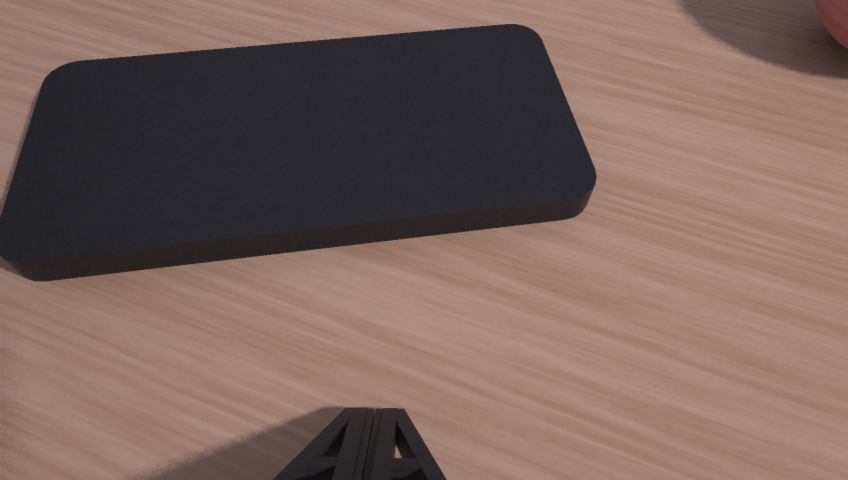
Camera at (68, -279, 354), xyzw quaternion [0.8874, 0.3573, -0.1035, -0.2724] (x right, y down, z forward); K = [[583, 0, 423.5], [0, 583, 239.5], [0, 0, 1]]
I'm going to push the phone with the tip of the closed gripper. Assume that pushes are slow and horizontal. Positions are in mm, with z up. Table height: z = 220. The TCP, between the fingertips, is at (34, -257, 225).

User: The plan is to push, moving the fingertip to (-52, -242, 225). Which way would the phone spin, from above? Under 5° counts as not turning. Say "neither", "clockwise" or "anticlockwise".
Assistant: clockwise

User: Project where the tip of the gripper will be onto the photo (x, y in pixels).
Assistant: (206, 176)

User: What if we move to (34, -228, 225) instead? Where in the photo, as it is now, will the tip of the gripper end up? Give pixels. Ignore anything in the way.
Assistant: (462, 331)
